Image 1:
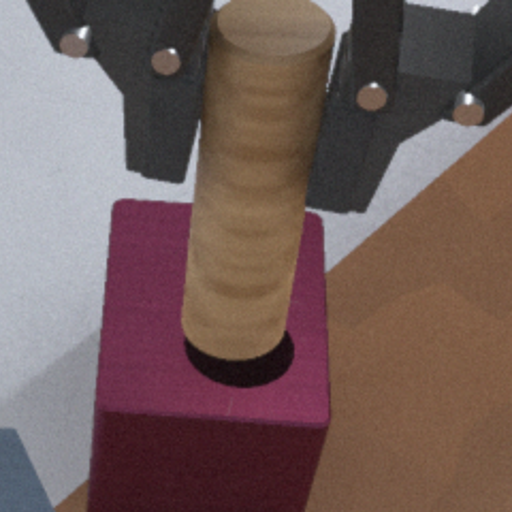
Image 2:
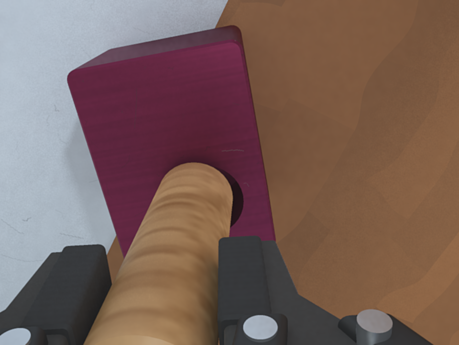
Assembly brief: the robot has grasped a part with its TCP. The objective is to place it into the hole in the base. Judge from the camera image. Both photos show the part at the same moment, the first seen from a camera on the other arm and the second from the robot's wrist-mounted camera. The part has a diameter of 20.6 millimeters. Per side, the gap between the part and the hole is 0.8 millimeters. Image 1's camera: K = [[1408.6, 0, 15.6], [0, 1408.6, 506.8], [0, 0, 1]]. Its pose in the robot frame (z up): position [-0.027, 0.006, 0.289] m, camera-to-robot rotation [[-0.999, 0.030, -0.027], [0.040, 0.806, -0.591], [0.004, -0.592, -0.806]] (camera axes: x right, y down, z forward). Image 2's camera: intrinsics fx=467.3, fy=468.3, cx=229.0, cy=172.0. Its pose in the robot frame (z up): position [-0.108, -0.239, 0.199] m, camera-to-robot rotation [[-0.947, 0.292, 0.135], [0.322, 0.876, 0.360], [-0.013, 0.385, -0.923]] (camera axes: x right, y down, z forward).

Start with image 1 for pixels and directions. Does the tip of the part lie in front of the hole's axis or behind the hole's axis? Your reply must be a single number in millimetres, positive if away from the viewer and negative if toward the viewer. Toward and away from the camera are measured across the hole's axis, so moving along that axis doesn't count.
2.9
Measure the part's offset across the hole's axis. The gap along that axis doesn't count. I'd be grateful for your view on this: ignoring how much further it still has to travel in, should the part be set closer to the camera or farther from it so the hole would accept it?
closer
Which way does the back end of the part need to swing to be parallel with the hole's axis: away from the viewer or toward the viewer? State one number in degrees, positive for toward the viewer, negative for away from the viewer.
1
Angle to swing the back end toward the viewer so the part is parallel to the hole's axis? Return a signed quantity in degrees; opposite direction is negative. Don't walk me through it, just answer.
1
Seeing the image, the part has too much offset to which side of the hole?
The left
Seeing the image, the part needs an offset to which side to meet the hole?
The right
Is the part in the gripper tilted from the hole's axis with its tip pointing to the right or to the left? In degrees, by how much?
right, 2°
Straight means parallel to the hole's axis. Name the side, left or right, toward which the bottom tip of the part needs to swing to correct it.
left
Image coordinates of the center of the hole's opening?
(239, 346)
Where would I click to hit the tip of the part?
(232, 326)
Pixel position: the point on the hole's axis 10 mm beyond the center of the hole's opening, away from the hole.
(245, 311)
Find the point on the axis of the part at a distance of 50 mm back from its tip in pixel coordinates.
(260, 120)
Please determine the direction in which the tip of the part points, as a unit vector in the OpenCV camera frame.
[0.02, 0.62, 0.79]
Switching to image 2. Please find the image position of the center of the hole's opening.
(204, 201)
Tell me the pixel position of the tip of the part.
(195, 195)
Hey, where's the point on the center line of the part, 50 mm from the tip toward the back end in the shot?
(163, 311)
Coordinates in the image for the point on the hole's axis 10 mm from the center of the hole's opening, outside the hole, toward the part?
(202, 218)
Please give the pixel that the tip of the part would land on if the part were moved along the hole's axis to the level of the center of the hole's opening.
(196, 192)
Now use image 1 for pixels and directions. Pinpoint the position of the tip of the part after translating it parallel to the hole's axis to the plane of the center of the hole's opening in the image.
(231, 334)
